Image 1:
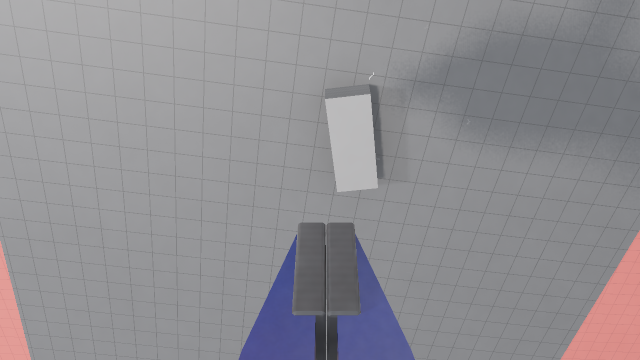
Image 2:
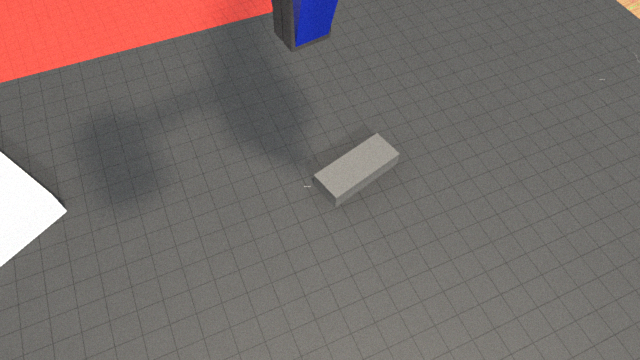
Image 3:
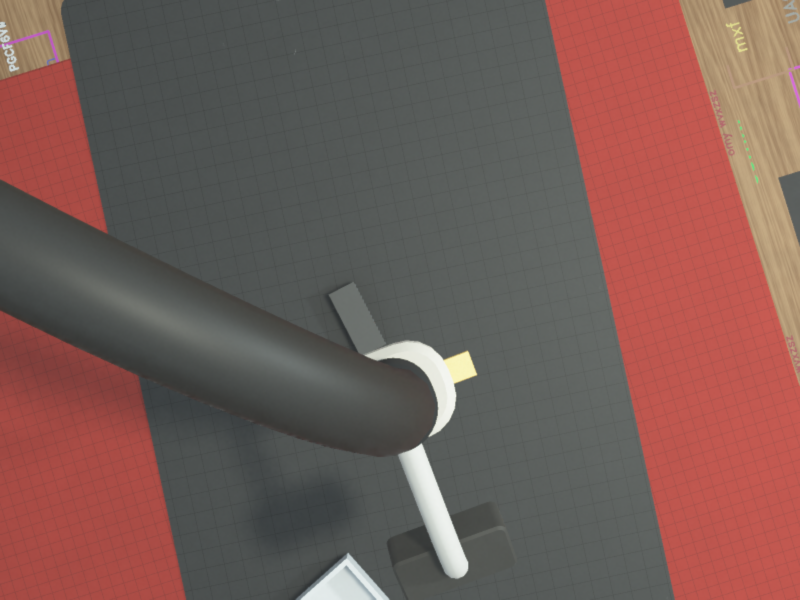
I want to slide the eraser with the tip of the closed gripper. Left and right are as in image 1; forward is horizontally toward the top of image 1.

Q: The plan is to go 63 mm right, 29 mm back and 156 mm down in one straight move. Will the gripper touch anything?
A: Yes
